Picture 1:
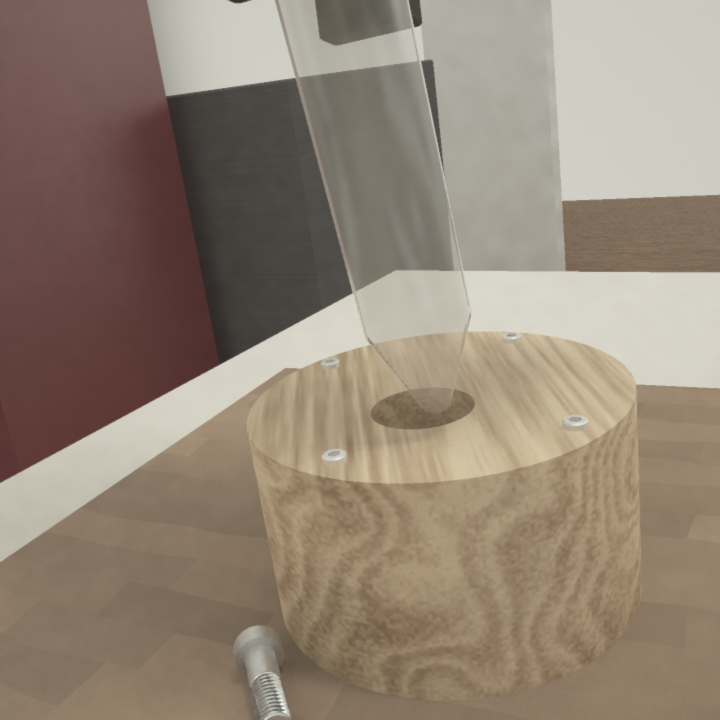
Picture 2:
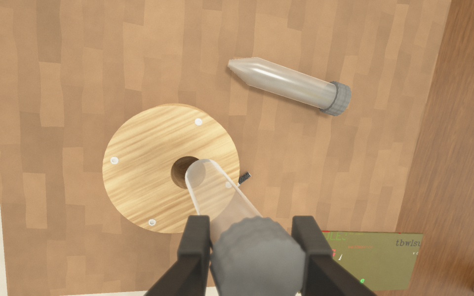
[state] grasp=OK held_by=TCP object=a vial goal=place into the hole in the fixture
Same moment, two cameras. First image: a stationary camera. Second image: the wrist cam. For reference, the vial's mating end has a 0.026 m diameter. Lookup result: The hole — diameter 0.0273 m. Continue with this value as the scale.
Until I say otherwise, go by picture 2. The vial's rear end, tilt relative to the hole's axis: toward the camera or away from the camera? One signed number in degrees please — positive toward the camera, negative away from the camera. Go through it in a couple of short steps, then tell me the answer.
Leading end at x=197, y=165
50 mm back along its center line: x=213, y=193
If it were straight, that would be at x=201, y=189
The difference has a component of 5.7 px away from the camera
At about 1.6 px/mm, that's 5.7 / 1.6 = 3.6 mm
Its rear end leans asin(3.6 / 50) = 4° that way, so its leading end points toward the camera
=> -4

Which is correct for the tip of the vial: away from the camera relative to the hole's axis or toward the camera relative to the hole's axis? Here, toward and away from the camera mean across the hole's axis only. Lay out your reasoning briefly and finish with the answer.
Picture 2: leading end at x=197, y=165, hole at x=188, y=172
Picture 1: leading end at x=437, y=406, hole at x=422, y=407
Let g be the gap along the axis, d the offset away from picture 2's camera, and s the offset to the right in picture 2
s ≈ 7.4 mm
In picture 2 it looks -5.1 mm out along the axis: 0.3 g + 0.95 d - 0.06 s = -5.1
In picture 1 it looks -0.2 mm out along the axis: 0.92 g + 0.11 d - 0.37 s = -0.2
Solving: g = 3.5 mm, d = -6.0 mm
=> toward

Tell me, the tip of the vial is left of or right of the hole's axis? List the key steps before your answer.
Leading end at x=197, y=165, hole at x=188, y=172
Gap along the axis ≈ 3.4 mm
Pushed straight in, it lands at x=197, y=164
Its miss has a component of 9.6 px right
Scale that way ≈ 1.29 px/mm
Offset = 9.6 / 1.29 = 7.4 mm
=> right

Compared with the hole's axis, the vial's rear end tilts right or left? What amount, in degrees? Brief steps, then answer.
Leading end at x=197, y=165
50 mm back along its center line: x=213, y=193
If it were straight, that would be at x=201, y=189
The difference has a component of 12.0 px right
At about 1.72 px/mm, that's 12.0 / 1.72 = 7.0 mm
Its rear end leans asin(7.0 / 50) = 8° that way, so its leading end points left
=> right, 8 deg

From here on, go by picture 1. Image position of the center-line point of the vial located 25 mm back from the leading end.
x=416, y=316

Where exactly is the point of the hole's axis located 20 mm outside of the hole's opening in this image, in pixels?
x=413, y=334

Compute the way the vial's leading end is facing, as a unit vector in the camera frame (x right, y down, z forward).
[0.24, 0.88, 0.42]

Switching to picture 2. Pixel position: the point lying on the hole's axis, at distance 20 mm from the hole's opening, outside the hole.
x=188, y=181

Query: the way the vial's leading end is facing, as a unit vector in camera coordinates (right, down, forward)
[-0.34, -0.26, 0.91]

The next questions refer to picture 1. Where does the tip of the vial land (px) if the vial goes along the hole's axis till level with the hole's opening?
x=438, y=419
